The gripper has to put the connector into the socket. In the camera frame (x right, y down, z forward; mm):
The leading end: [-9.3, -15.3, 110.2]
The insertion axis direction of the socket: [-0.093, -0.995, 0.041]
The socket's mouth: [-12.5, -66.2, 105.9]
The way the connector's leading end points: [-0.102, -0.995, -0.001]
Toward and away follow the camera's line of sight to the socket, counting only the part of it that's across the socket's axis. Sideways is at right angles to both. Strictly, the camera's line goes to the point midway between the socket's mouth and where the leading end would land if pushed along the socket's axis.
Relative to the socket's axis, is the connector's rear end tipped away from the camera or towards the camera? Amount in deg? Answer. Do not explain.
Away, 2°
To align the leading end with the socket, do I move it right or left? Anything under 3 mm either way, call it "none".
none
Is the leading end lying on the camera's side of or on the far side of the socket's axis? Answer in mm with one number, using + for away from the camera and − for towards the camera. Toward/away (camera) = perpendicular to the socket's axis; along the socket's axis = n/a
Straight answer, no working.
6.5
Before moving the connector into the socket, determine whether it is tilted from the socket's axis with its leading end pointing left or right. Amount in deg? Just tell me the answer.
Left, 1°
